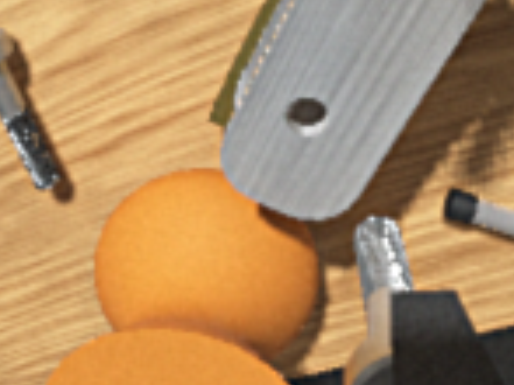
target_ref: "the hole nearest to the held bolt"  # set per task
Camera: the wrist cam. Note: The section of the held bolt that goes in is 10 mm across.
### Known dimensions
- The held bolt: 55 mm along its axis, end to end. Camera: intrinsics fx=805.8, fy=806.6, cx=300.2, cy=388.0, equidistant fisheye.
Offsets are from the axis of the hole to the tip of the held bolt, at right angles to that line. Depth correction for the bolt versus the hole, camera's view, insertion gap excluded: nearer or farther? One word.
nearer
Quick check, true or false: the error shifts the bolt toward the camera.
False
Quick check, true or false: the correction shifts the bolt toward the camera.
True
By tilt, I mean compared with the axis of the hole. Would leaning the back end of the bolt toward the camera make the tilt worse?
Yes
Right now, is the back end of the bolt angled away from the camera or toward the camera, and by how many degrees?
Toward the camera, 6 degrees
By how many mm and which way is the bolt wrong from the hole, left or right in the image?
16 mm right
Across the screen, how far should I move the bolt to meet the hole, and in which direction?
16 mm to the left
